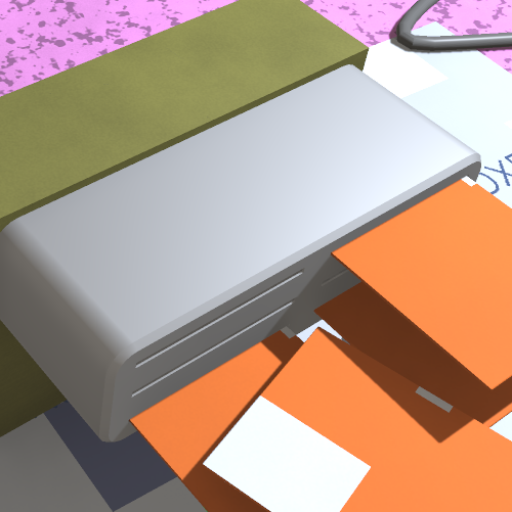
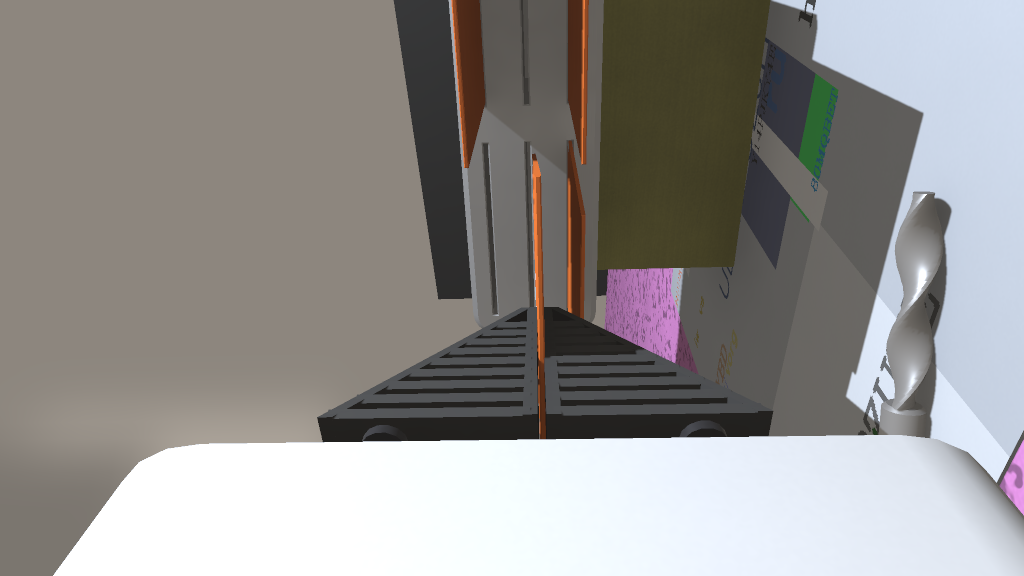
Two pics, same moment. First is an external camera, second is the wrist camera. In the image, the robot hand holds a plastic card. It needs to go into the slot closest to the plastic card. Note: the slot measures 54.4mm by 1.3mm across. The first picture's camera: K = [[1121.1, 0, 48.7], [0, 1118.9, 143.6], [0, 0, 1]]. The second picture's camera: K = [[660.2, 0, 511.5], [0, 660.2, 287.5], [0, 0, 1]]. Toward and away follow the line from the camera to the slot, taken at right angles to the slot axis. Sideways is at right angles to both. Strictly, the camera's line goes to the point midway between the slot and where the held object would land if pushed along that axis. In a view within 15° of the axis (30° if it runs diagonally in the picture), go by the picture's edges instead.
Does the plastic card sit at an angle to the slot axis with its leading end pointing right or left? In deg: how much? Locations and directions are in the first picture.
Left, 13 degrees

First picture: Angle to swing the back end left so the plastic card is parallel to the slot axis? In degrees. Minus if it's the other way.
13

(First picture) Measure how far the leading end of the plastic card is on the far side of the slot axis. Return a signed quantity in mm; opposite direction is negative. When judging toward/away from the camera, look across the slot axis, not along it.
1.9

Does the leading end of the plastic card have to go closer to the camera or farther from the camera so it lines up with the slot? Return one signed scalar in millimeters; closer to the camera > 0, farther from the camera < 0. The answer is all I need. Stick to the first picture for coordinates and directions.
1.9

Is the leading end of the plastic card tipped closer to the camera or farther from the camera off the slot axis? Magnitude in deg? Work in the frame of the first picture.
Closer, 9 degrees

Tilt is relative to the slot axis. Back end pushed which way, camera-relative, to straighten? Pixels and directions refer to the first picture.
Toward the camera.
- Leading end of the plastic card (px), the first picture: (263, 391)
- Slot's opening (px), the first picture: (217, 344)
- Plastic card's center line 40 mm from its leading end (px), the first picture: (412, 487)
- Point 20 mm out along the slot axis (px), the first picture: (272, 399)
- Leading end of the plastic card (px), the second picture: (536, 256)
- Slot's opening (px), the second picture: (530, 234)
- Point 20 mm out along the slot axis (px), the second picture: (530, 265)
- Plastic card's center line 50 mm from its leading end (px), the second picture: (538, 303)
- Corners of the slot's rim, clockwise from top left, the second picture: (525, 146), (530, 145), (534, 311), (530, 311)
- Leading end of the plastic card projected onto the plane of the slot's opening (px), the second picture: (535, 231)
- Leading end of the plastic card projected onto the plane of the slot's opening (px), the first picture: (219, 347)

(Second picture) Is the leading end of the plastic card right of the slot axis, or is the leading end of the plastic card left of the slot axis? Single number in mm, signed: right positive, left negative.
1.7

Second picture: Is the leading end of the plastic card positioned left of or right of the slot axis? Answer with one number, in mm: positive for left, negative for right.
-1.7
